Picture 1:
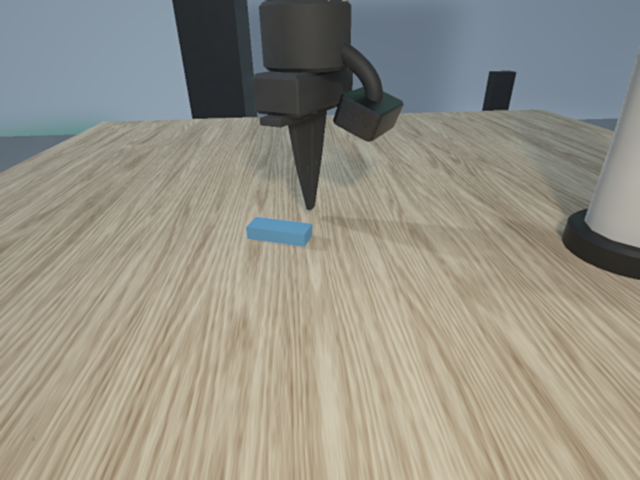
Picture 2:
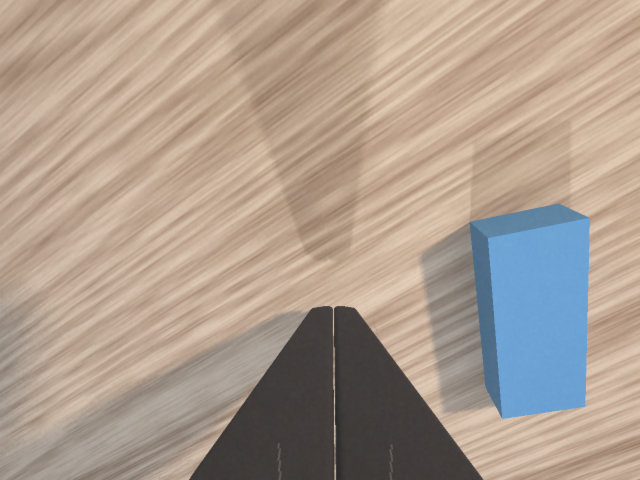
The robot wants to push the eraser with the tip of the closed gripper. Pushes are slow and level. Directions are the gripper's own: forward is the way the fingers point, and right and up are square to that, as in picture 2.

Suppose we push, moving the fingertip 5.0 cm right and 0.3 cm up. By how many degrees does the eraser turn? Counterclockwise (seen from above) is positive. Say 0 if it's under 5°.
-28

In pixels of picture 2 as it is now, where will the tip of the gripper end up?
(534, 301)

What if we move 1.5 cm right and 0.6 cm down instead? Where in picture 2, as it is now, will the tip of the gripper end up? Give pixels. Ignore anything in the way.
(389, 331)
